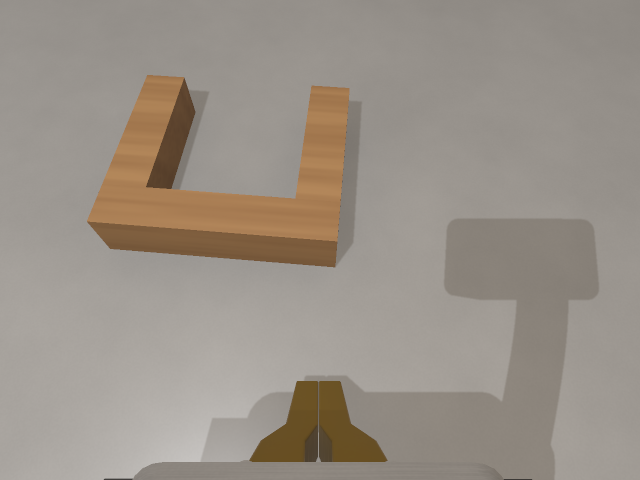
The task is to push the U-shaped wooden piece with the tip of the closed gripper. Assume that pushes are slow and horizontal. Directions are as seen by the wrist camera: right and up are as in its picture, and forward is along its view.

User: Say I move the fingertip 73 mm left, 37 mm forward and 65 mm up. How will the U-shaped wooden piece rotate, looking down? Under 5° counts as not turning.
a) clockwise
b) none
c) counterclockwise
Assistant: a
